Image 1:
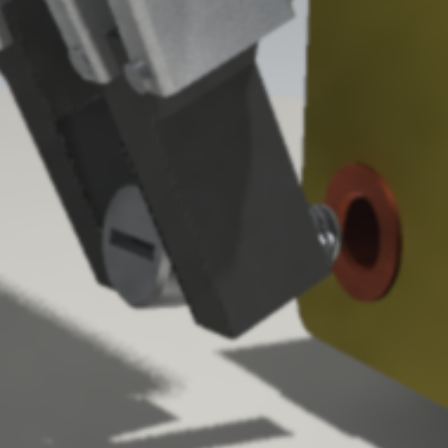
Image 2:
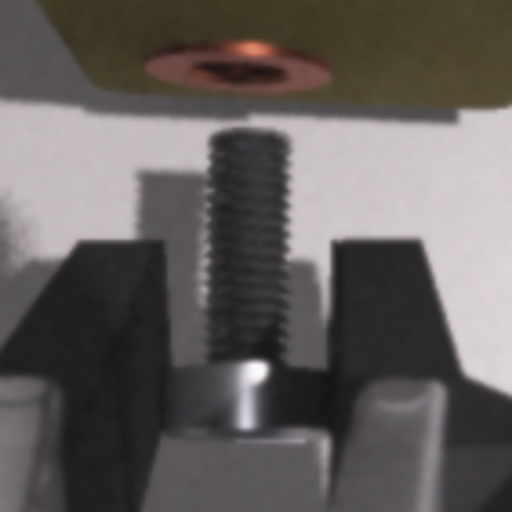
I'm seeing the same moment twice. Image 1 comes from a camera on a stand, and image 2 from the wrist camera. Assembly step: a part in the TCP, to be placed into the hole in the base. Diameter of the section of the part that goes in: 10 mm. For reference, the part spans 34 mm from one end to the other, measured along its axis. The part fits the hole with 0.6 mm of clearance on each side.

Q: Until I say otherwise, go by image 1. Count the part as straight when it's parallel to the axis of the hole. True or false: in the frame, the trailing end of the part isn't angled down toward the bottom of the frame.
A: True

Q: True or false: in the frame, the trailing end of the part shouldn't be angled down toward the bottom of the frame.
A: False

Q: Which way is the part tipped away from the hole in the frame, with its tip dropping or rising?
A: dropping

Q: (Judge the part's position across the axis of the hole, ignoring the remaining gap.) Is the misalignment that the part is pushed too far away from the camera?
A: No

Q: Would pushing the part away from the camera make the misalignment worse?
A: No

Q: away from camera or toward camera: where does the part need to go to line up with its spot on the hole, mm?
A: away from camera, 2 mm

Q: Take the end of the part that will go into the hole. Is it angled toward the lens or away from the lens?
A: Away from the lens
